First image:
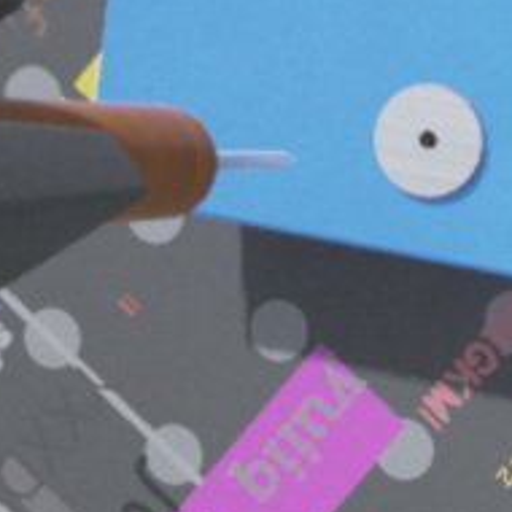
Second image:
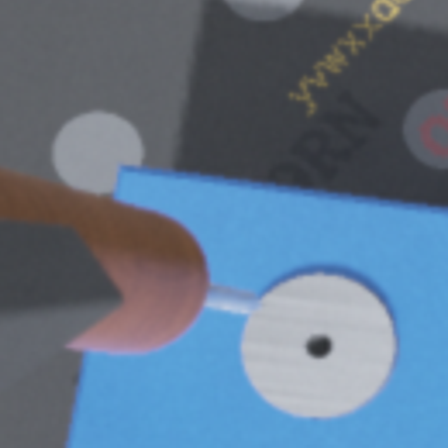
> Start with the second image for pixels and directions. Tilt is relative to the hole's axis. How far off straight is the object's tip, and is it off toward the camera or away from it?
3°, toward the camera
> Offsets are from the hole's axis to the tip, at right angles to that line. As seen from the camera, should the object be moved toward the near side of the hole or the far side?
far
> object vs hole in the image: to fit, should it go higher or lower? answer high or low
low
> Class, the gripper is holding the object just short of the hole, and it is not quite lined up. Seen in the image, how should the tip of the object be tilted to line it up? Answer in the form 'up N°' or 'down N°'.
down 2°
